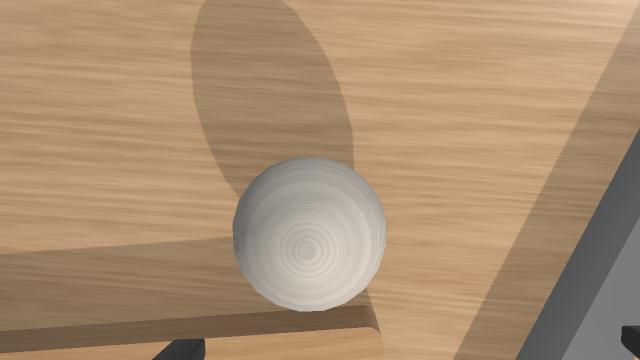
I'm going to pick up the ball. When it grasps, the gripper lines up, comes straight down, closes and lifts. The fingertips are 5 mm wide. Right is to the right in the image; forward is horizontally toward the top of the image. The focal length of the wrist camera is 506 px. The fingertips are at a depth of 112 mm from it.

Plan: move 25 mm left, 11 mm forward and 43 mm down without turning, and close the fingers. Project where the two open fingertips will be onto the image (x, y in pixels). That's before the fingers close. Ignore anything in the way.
(154, 250) and (458, 240)

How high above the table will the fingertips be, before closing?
26 mm

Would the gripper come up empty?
No
